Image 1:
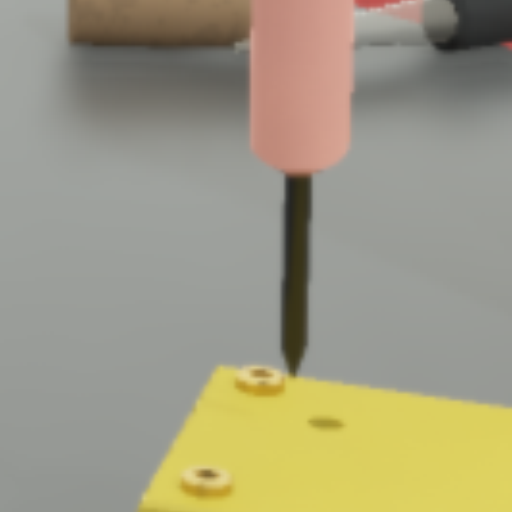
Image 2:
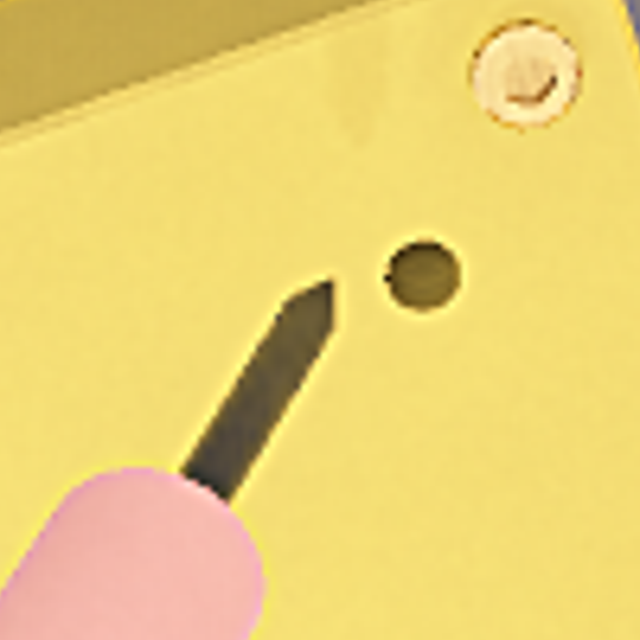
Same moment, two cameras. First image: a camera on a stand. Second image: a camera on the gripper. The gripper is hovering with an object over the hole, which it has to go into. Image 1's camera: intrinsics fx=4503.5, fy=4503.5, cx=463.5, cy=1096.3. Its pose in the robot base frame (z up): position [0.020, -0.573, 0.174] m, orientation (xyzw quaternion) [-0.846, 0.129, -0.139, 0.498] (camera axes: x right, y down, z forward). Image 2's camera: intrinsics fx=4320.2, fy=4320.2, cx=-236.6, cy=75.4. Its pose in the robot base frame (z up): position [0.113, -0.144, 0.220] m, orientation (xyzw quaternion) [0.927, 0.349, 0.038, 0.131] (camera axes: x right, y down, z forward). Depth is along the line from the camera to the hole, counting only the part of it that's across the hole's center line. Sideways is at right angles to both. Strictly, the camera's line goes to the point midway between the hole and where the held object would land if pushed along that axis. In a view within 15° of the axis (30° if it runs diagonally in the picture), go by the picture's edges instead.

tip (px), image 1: [292, 378]
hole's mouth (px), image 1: [326, 423]
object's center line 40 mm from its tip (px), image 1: [302, 40]
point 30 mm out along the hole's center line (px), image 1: [355, 128]
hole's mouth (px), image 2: [423, 276]
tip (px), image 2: [331, 281]
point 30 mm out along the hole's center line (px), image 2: [515, 505]
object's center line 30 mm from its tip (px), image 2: [144, 586]
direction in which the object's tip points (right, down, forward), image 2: [0.36, -0.37, 0.85]
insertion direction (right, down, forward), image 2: [0.02, -0.27, 0.96]
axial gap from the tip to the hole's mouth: 5.6 mm
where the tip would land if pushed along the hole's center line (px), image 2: [318, 244]
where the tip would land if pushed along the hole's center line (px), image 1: [287, 432]
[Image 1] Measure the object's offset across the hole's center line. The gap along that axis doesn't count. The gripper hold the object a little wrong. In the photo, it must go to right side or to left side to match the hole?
Right side
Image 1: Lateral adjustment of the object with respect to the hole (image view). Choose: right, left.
Right
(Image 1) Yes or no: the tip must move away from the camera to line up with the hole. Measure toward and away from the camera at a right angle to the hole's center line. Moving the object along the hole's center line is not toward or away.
yes
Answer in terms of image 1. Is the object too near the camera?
Yes
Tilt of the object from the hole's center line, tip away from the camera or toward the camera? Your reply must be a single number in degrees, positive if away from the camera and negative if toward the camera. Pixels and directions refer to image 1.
21.4
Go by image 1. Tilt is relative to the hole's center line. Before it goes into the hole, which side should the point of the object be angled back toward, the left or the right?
It should be angled back toward the left.
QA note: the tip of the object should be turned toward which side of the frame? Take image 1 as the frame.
Left
